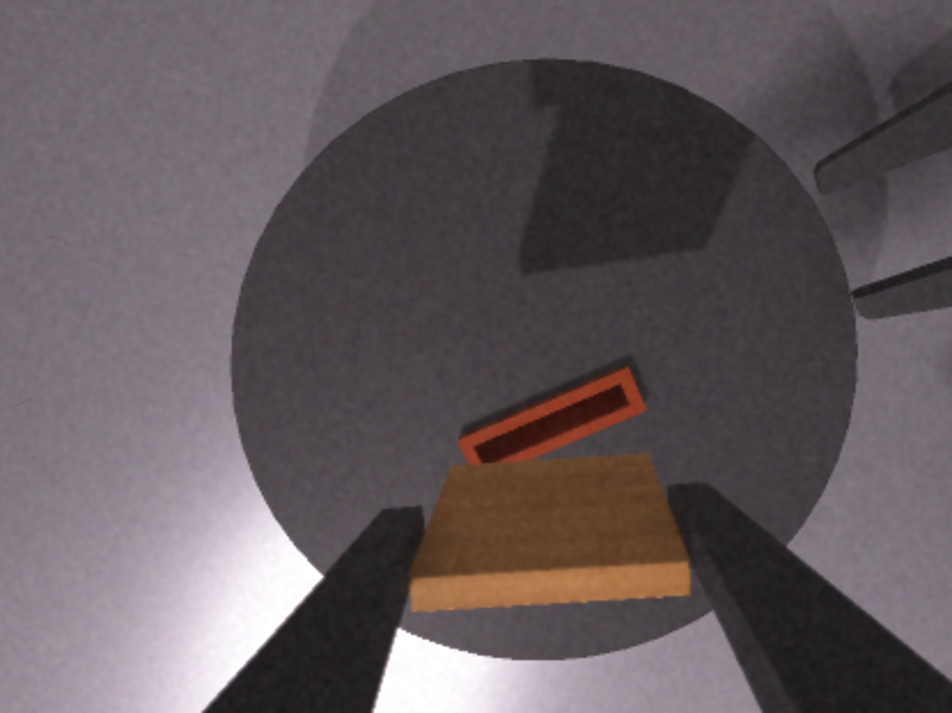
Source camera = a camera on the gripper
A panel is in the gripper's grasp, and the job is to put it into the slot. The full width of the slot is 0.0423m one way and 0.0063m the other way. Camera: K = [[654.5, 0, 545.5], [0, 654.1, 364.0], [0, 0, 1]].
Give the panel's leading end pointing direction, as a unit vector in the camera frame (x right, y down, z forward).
[0.01, -0.24, 0.97]
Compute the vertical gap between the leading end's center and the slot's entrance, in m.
0.0341
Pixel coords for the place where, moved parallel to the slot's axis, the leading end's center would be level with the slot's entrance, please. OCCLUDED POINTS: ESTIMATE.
(542, 417)
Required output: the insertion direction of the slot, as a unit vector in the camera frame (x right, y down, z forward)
[-0.05, -0.26, 0.96]
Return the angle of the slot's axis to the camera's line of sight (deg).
21
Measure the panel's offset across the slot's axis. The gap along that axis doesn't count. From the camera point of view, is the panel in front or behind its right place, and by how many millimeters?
In front, 2.7 mm
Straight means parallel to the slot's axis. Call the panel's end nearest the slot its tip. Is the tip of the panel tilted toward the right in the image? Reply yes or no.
yes
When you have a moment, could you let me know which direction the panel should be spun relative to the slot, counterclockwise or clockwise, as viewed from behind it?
Counterclockwise
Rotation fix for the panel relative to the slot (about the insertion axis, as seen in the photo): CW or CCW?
CCW
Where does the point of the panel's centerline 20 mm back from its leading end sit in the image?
(549, 515)
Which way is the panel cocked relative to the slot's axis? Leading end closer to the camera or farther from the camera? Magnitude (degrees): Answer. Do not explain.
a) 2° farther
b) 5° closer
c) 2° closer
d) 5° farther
a
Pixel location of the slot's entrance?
(551, 425)
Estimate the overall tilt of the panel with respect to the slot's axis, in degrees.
4
